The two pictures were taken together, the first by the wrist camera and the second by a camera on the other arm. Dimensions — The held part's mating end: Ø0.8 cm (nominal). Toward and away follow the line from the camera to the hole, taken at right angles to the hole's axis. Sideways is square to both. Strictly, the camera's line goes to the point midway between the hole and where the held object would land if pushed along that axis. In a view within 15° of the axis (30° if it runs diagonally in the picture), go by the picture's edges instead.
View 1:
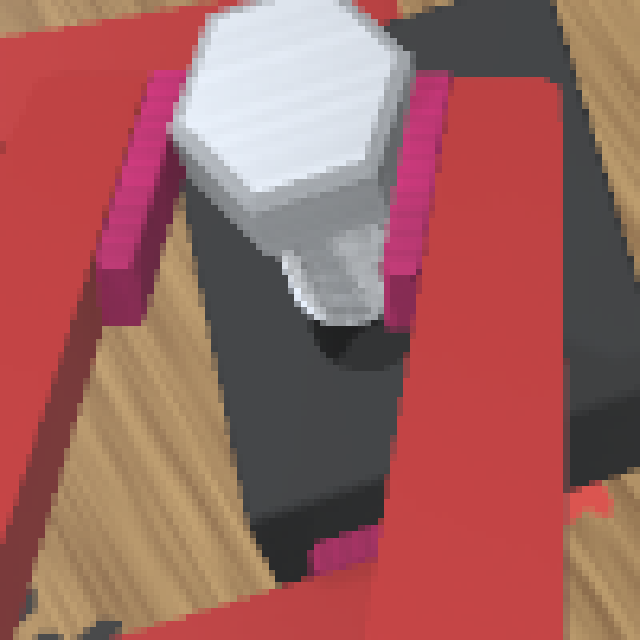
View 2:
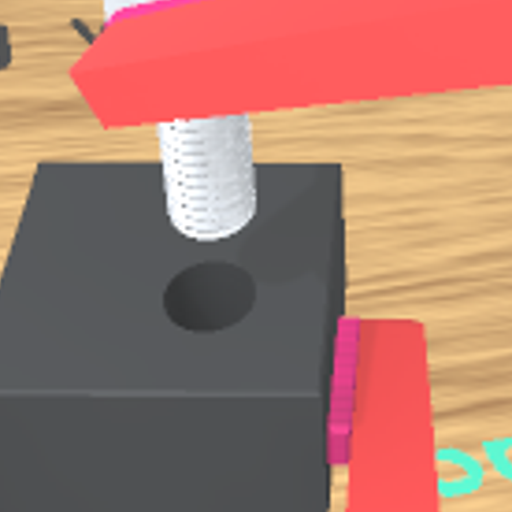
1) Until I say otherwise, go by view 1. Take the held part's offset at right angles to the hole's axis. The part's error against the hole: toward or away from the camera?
Toward

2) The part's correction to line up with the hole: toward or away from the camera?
Away

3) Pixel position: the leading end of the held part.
(349, 269)

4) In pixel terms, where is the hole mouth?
(370, 307)

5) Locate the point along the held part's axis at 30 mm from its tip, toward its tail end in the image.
(291, 93)

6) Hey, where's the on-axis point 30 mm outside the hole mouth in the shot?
(318, 147)

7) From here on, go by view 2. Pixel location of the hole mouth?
(210, 295)

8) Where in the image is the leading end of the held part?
(212, 209)

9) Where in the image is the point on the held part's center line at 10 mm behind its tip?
(204, 126)

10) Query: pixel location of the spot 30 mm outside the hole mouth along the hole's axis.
(183, 47)

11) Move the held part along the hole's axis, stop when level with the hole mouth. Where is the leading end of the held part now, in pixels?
(222, 299)

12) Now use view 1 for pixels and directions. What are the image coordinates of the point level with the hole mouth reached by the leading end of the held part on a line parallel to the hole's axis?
(368, 326)
